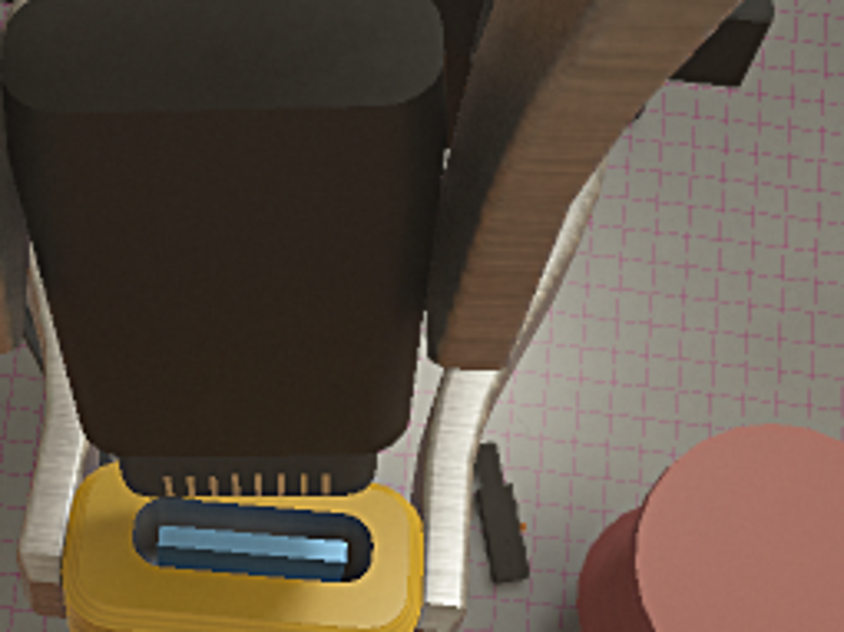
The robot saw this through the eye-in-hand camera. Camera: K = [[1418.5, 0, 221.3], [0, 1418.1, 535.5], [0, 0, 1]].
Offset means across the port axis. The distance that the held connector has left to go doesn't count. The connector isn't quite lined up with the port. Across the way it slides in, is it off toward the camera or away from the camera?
away

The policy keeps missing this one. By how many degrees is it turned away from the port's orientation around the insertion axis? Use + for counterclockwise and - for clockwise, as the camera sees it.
4°

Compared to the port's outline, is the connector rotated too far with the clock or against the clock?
against

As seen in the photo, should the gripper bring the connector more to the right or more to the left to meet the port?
It should bring it more to the right.

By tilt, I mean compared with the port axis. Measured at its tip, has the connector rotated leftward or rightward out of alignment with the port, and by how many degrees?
Rightward, 5°

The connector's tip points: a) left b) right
b
